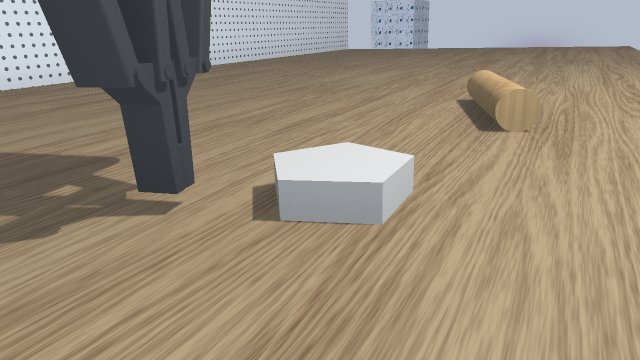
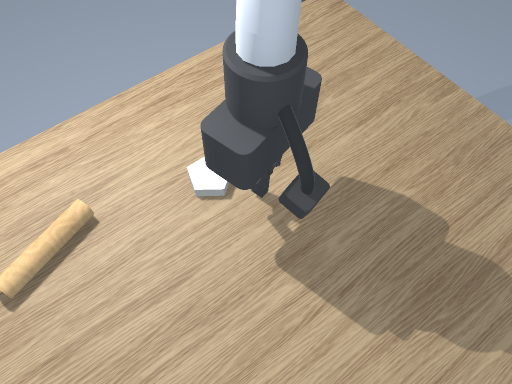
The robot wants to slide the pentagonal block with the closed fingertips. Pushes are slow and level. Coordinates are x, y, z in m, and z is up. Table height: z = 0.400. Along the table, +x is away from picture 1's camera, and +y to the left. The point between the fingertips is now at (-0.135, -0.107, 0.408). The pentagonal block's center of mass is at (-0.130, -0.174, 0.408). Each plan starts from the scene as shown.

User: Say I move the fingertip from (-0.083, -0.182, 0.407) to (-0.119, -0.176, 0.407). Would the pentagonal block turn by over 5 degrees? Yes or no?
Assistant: No

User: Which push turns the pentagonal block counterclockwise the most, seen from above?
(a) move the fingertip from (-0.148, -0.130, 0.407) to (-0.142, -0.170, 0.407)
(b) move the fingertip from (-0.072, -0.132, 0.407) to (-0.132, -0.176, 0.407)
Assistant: (a)

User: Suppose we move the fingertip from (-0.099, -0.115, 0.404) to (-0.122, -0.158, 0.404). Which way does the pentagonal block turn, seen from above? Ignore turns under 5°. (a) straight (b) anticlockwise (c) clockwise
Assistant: a

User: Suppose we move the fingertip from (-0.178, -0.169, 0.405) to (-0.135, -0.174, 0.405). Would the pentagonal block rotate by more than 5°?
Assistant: No.

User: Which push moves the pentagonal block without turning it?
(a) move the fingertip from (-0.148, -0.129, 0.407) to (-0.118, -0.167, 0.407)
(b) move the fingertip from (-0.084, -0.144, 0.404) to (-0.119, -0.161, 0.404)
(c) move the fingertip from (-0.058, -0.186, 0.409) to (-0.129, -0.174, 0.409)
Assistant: (c)

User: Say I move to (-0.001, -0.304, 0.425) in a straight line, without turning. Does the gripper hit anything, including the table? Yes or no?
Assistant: Yes
